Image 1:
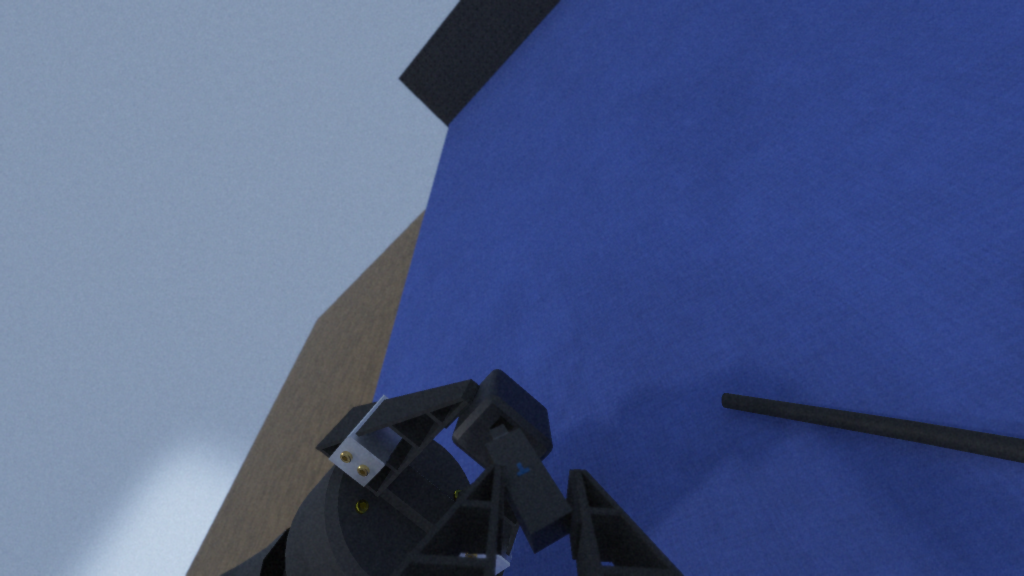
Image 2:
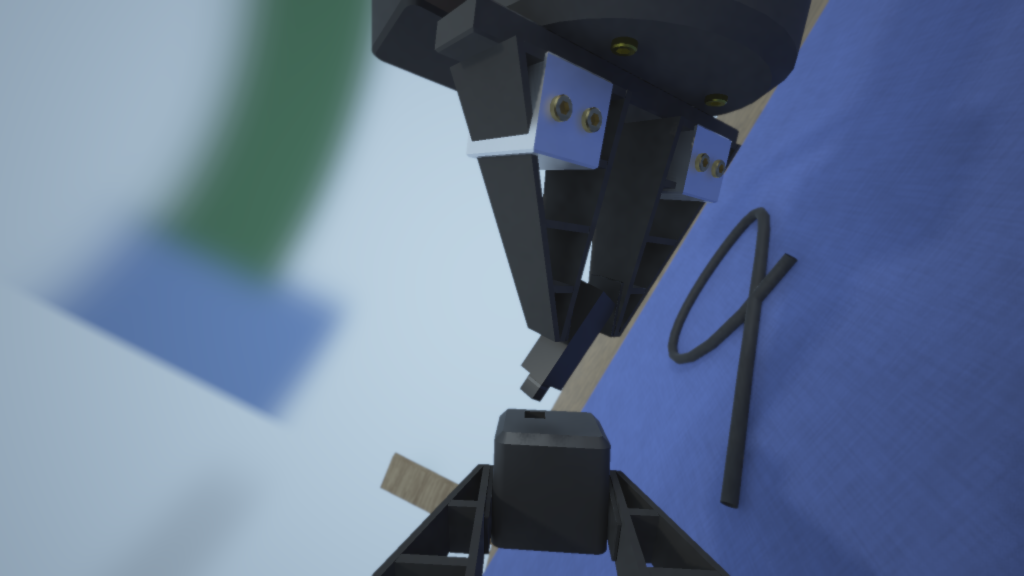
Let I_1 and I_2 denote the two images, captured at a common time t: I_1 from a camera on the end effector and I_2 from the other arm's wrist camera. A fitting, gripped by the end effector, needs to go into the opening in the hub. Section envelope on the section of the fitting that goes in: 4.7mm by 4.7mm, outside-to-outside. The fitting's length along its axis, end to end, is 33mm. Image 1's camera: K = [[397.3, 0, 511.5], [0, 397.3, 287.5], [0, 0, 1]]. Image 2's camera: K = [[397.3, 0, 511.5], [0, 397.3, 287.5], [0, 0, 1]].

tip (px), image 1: (497, 432)
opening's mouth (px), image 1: (501, 427)
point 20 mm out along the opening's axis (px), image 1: (498, 464)
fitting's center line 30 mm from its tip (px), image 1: (547, 521)
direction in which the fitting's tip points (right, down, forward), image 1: [-0.42, -0.40, 0.81]
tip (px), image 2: (529, 395)
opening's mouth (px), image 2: (534, 414)
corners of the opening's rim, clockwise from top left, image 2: (524, 410), (544, 411), (545, 418), (524, 417)
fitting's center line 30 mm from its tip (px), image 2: (592, 301)
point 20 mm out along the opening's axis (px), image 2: (537, 339)
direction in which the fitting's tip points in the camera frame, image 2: [-0.56, 0.83, -0.03]
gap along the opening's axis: 5.1 mm
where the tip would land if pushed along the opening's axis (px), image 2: (529, 414)
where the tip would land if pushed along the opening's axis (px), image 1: (498, 424)
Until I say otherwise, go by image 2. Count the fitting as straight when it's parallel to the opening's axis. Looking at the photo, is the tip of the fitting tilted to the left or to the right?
To the left.
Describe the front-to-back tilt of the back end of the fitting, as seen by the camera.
Leaning away from the camera
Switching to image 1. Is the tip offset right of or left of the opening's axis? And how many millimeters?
left, 1.3 mm
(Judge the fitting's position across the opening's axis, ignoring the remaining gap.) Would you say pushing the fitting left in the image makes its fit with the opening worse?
Yes
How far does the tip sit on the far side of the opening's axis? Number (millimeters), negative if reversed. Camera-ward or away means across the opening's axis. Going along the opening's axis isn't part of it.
-0.9
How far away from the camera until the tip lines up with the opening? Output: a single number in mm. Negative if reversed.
+0.9
